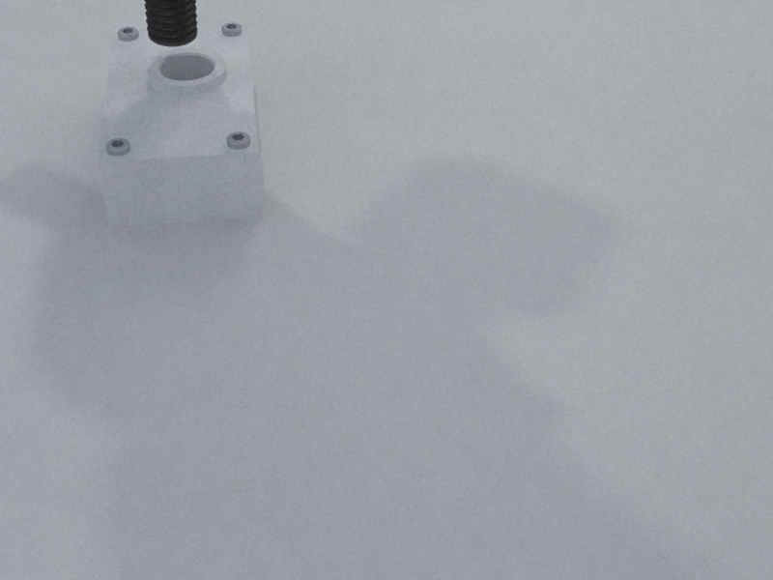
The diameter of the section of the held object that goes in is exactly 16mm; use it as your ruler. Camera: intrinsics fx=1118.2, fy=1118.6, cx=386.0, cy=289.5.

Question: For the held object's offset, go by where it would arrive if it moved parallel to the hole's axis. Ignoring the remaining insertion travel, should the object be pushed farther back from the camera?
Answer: No.
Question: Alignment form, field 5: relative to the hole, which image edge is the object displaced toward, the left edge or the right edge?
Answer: Left edge
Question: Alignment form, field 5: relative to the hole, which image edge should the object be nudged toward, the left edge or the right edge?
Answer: Right edge
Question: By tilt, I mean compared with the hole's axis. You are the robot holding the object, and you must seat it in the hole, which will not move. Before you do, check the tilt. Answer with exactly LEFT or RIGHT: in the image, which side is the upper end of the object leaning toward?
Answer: RIGHT
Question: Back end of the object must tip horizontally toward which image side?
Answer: Left
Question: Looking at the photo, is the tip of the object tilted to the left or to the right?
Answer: To the left.
